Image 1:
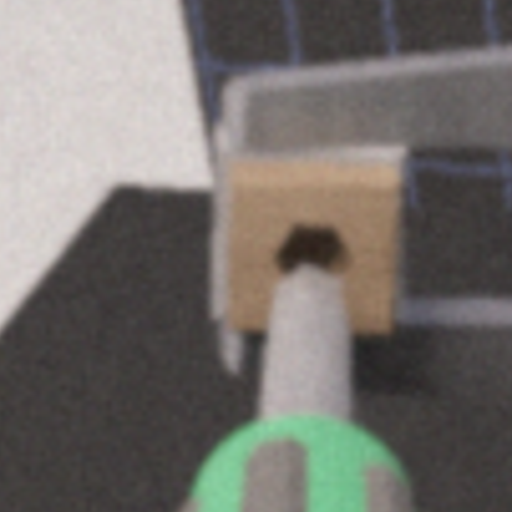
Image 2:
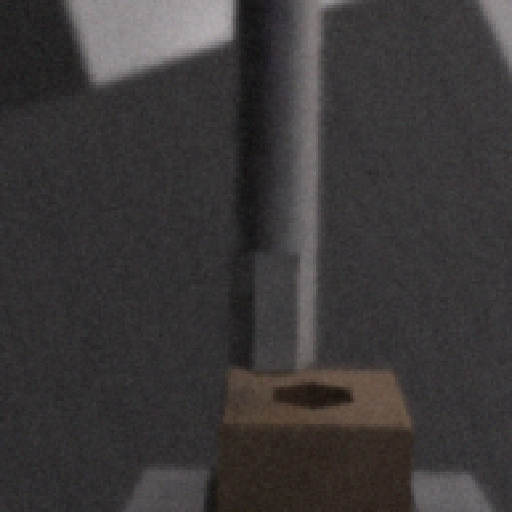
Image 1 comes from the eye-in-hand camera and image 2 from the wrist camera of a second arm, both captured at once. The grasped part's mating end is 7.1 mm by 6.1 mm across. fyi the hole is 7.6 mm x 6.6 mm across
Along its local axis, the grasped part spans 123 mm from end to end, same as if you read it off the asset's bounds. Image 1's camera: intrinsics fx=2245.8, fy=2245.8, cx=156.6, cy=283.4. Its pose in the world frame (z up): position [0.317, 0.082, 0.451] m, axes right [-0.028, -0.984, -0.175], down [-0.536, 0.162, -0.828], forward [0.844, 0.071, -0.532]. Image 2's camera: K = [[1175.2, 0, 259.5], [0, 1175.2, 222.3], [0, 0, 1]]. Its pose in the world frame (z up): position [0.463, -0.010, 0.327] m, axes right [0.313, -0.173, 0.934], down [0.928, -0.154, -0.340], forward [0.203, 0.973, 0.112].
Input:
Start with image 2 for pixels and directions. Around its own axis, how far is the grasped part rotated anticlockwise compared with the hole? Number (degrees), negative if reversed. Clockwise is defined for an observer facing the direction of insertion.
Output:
-24
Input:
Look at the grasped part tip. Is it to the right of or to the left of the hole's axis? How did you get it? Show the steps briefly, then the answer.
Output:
Tip at [271, 367], hole at [312, 395]
Gap along the axis ≈ 2.3 mm
Pushed straight in, it lands at [271, 393]
Its miss has a component of 41.7 px to the left
Scale that way ≈ 12.02 px/mm
Offset = 41.7 / 12.02 = 3.5 mm
Answer: Left
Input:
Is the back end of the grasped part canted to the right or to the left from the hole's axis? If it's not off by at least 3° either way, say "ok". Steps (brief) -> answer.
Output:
Tip at [271, 367]
20 mm back along its center line: [275, 125]
If it were straight, that would be at [275, 126]
The difference has a component of 0.4 px to the left
At about 12.38 px/mm, that's 0.4 / 12.38 = 0.0 mm
Its back end leans asin(0.0 / 20) = 0° that way
Answer: ok
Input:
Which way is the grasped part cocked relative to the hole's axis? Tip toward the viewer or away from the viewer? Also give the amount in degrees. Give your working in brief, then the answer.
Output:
If it were straight, the grasped part would be seen about 74° from end-on
It's seen about 77° from end-on
Its back end leans 77 - 74 = 3° away from the viewer, so its tip points toward the viewer
Answer: Toward, 3°
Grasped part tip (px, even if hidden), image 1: [309, 299]
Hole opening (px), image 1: [313, 258]
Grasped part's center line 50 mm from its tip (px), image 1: [304, 463]
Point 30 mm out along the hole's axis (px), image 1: [326, 339]
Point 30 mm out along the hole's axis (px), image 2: [320, 29]
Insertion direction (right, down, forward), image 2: [-0.01, 0.99, 0.15]
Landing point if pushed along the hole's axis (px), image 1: [309, 293]
